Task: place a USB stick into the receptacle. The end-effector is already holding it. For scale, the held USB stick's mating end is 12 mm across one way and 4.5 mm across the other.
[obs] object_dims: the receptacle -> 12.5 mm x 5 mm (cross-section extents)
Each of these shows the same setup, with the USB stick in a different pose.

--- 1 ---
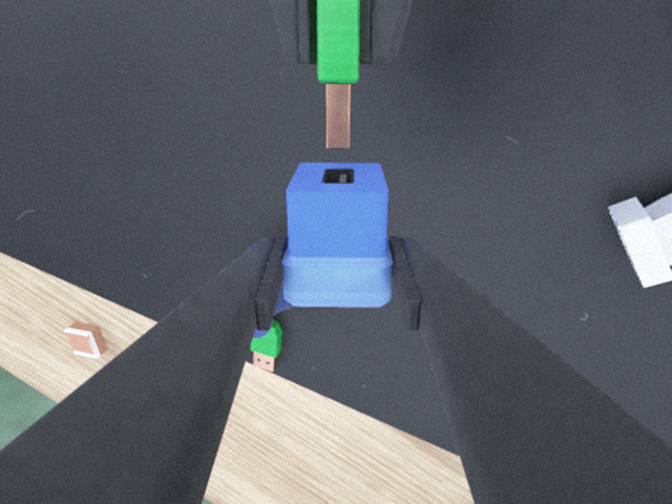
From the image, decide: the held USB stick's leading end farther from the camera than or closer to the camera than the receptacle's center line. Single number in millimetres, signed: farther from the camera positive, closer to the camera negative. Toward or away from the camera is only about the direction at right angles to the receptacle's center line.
-0.1
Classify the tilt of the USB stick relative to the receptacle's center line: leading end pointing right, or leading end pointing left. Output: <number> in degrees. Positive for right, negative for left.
-0.2
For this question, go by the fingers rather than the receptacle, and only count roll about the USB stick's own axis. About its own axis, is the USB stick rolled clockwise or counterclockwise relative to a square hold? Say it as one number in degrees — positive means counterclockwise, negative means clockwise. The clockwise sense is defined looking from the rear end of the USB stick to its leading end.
22.8
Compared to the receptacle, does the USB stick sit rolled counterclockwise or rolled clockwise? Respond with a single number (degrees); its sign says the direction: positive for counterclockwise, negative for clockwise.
0.0
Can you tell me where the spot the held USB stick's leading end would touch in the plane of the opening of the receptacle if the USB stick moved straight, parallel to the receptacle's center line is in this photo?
[338, 175]
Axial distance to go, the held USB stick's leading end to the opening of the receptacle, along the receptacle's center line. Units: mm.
6.5 mm

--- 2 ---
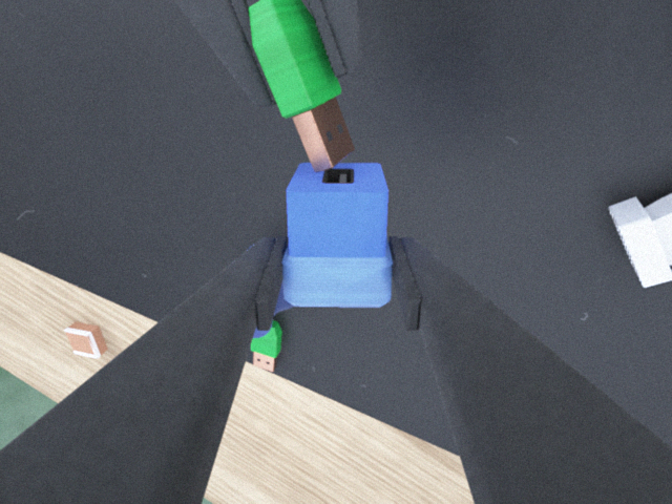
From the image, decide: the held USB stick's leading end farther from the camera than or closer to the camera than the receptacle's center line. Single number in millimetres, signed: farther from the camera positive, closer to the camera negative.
1.7
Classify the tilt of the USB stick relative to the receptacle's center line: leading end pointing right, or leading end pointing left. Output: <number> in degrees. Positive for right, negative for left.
21.2
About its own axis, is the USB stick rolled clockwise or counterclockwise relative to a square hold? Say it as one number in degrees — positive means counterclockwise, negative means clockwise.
-28.0
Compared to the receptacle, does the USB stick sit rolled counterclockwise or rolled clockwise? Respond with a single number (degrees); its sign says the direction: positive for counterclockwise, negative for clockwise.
-24.5
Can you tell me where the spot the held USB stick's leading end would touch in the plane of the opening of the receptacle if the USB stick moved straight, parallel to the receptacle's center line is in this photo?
[335, 174]
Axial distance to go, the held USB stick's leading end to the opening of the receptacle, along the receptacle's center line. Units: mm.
2.7 mm

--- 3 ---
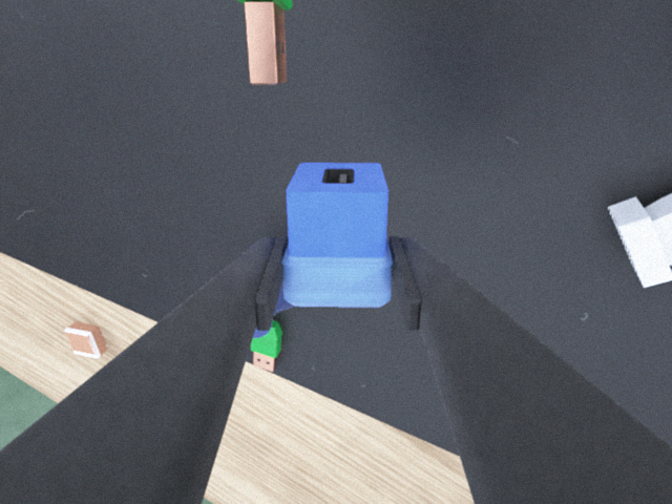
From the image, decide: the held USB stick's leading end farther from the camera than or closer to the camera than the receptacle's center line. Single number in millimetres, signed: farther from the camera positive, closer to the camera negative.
-8.5
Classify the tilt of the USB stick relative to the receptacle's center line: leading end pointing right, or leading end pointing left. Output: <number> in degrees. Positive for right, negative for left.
0.0
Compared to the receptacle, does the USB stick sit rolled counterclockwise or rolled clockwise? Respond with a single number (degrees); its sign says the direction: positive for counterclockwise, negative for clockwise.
0.1
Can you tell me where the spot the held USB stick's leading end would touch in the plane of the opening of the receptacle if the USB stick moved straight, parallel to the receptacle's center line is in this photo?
[275, 186]
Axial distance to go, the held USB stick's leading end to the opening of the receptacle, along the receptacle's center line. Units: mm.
18.5 mm

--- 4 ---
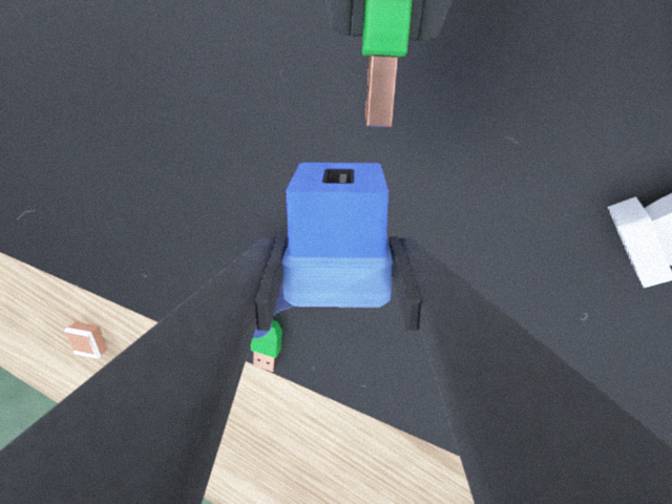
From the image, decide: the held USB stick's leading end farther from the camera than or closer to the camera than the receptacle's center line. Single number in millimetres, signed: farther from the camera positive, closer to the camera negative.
-3.1
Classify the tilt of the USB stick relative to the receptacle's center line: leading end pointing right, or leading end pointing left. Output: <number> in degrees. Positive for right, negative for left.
-2.6
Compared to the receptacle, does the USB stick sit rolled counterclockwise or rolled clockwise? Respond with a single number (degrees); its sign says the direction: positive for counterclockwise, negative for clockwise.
0.0
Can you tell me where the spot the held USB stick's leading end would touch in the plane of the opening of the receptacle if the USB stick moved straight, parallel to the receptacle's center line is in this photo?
[375, 179]
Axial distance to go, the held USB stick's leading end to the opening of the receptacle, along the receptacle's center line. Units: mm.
11.0 mm

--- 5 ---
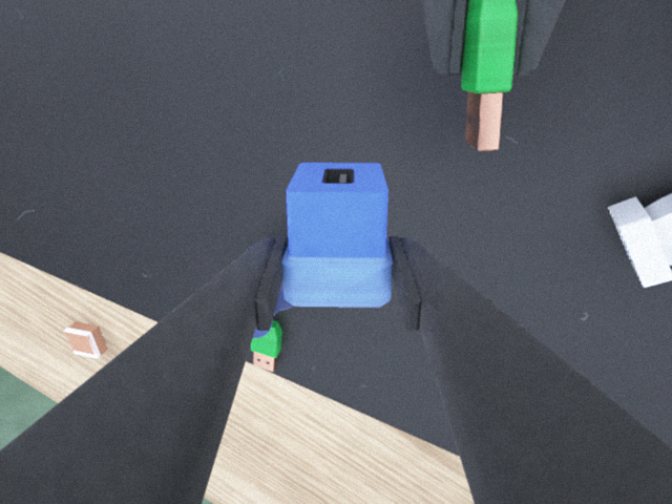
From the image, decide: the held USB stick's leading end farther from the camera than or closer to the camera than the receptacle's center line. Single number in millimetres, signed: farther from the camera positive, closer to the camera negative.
16.2
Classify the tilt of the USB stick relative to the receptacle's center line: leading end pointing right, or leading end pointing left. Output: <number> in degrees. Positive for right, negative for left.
3.5
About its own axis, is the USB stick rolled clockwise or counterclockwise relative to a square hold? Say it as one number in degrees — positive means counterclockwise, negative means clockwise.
18.1
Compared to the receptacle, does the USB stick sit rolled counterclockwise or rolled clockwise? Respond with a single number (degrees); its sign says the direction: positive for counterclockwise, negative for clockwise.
-0.4
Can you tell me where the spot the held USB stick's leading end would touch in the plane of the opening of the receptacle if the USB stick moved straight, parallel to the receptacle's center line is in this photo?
[478, 165]
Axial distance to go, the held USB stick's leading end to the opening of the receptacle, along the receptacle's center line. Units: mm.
4.4 mm

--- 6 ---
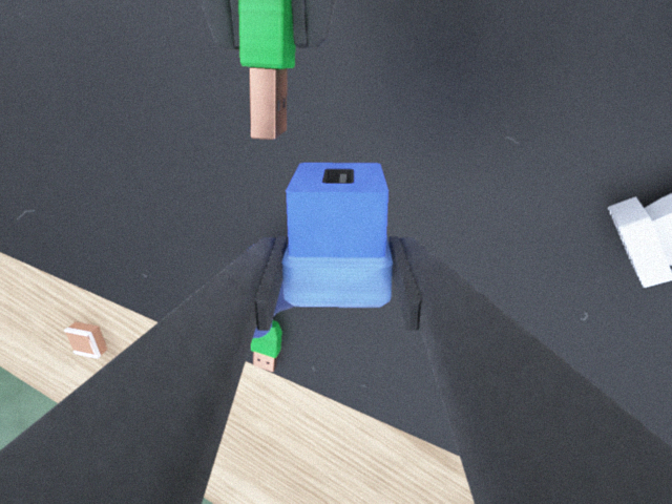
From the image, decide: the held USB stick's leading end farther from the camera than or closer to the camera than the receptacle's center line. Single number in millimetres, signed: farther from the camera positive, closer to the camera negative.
-3.7
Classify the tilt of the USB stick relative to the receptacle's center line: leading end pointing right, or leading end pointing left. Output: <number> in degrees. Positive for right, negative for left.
-3.4
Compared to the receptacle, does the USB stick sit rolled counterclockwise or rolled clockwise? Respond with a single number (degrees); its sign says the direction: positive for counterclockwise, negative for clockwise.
-2.3
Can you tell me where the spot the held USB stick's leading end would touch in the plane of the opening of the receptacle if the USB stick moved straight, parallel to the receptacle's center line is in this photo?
[272, 181]
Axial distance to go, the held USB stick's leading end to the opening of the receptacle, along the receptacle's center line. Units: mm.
9.1 mm

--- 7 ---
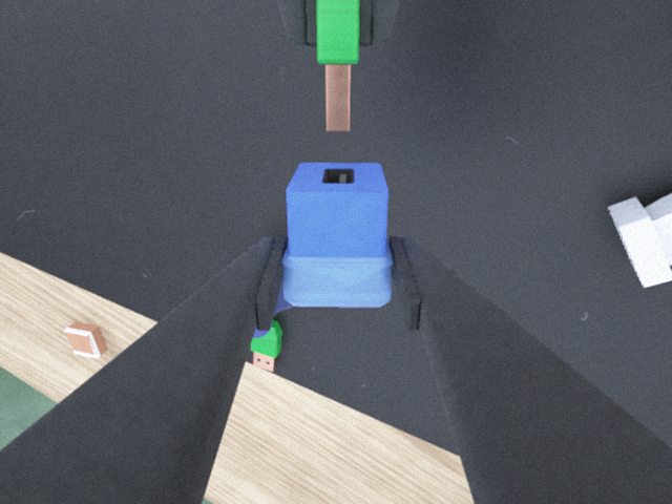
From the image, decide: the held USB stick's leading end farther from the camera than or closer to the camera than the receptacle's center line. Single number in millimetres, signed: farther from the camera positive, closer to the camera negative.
0.0
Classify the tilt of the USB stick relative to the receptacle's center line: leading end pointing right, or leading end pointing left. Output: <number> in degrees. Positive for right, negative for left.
0.0
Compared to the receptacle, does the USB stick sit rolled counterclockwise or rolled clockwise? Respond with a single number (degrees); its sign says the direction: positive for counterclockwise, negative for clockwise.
0.0
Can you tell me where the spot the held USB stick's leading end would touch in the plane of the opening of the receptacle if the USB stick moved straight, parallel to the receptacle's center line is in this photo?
[338, 175]
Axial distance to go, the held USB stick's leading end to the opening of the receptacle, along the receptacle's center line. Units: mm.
9.7 mm
